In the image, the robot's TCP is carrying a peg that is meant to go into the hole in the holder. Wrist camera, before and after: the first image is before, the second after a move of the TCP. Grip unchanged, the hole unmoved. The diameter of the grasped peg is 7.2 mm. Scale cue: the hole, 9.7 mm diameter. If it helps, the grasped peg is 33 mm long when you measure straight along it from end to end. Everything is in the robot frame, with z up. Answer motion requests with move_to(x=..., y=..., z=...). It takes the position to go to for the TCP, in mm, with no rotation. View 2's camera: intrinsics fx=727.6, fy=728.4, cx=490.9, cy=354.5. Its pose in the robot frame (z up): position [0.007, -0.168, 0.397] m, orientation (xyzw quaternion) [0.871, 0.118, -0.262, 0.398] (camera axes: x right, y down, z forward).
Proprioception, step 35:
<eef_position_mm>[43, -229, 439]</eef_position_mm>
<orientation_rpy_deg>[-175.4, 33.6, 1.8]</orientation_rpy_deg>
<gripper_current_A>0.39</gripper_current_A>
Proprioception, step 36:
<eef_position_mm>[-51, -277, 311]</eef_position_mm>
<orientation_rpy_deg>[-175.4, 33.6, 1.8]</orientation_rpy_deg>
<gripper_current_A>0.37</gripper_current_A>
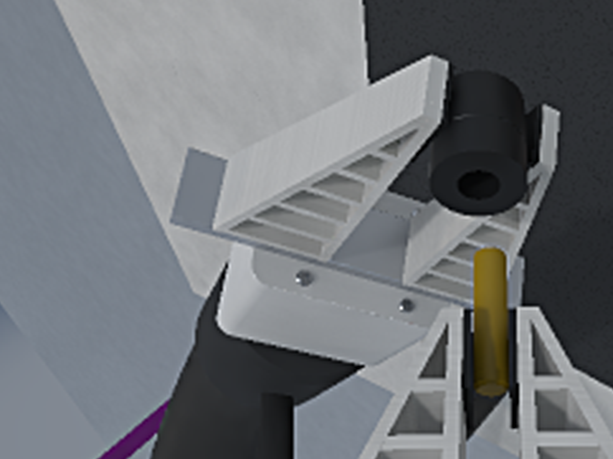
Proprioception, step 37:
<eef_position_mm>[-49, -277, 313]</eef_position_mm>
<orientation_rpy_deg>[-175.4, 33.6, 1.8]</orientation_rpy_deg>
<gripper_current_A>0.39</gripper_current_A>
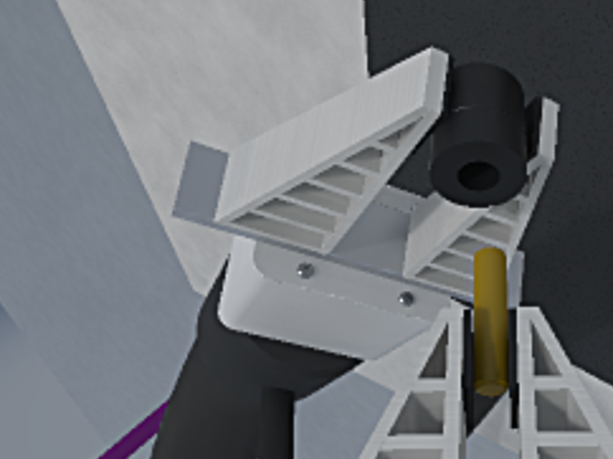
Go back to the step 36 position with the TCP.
move_to(x=-51, y=-277, z=311)

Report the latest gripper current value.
0.39 A
